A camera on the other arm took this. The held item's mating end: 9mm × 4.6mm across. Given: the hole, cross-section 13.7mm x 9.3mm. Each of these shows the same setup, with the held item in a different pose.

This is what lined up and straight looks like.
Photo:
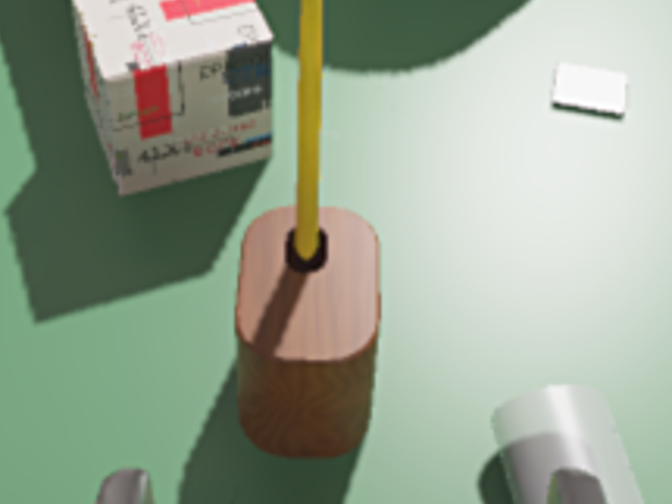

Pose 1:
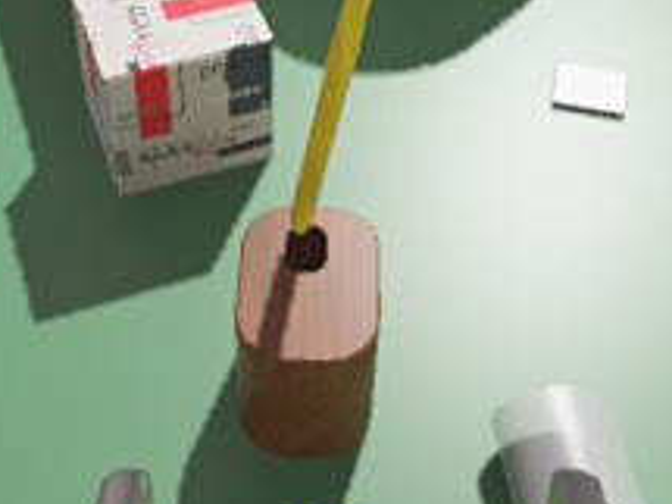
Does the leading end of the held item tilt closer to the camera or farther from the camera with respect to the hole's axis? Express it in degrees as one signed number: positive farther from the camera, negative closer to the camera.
0.4
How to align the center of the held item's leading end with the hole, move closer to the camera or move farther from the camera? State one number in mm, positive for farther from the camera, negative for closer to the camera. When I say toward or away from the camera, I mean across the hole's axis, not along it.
-2.9
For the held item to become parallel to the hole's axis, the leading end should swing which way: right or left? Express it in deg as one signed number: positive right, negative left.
9.1
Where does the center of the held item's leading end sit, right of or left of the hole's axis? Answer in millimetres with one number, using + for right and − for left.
-1.7
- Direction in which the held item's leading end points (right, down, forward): [-0.18, 0.70, 0.69]
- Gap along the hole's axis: 4.7 mm

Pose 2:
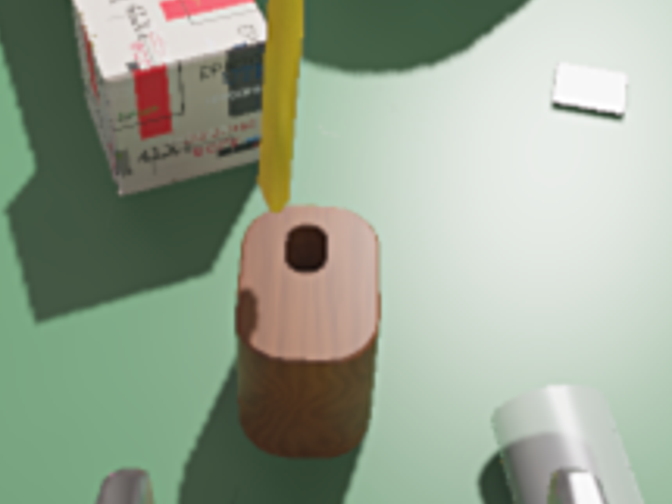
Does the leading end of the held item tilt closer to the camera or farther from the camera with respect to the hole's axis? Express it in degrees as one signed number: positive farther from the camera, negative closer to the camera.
-1.6
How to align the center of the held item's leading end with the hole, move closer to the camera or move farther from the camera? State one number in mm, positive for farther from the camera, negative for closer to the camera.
-0.6
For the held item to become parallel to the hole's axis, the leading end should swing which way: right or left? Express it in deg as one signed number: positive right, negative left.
2.8
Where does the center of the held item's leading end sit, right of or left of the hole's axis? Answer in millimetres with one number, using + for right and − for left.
-7.0
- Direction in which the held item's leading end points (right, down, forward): [-0.07, 0.74, 0.67]
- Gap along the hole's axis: 13.6 mm

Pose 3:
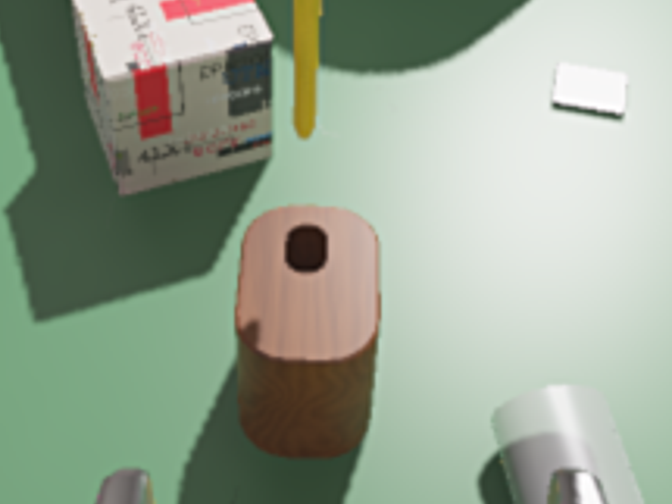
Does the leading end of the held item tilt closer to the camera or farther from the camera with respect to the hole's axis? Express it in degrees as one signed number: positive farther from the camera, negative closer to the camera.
-2.1
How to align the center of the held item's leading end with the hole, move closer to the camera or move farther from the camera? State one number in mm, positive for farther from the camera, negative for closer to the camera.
-7.3
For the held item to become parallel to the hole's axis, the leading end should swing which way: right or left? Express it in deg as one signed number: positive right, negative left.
0.2
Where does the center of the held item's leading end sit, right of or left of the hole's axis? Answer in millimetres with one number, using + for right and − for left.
-0.9
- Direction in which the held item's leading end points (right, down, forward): [-0.03, 0.74, 0.67]
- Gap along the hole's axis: 28.2 mm
